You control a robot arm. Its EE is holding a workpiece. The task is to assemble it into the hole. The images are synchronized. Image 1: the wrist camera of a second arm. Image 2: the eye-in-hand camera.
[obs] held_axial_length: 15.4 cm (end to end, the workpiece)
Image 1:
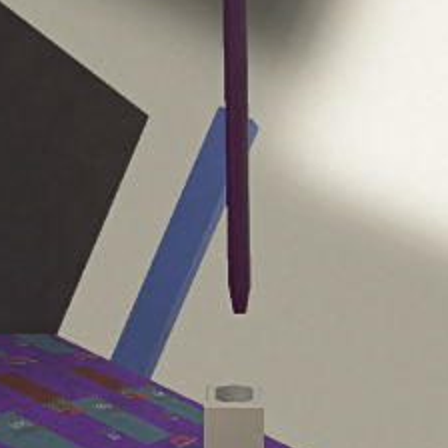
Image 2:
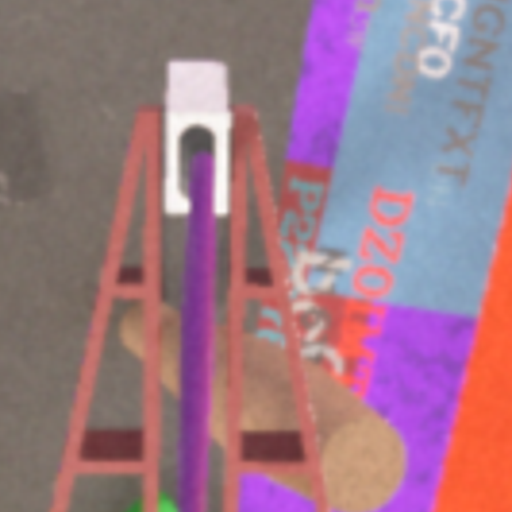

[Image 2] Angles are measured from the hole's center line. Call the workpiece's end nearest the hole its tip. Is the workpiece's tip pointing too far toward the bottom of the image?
No
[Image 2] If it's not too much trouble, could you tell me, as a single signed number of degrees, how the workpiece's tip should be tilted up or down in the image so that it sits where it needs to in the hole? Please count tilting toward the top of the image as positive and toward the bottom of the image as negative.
-4°
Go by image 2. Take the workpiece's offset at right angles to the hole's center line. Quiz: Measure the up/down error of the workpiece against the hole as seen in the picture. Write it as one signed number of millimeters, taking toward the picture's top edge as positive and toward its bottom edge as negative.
+1 mm
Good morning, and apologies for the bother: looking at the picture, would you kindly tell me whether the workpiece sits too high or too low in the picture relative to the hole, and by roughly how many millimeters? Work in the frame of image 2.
Too high, by 1 mm
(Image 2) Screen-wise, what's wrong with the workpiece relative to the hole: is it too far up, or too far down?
It's too far up on the screen.
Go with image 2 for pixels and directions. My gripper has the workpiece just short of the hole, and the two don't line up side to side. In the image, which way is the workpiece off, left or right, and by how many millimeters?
Right, 1 mm
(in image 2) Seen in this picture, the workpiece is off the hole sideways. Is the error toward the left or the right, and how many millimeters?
Toward the right, 1 mm
